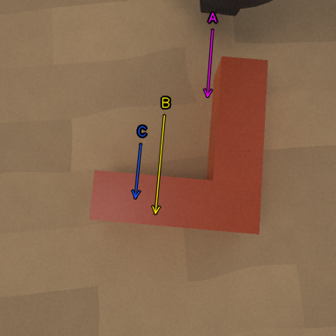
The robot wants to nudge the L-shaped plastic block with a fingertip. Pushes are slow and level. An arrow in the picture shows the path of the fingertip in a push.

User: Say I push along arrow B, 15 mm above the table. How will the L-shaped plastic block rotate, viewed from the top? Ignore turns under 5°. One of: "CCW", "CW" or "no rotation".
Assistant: CCW
